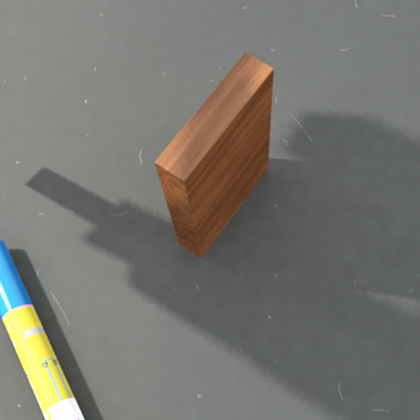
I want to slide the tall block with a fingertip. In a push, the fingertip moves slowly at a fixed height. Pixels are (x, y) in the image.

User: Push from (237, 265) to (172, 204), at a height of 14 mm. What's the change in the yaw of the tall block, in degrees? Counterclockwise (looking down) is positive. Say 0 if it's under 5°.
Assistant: -45
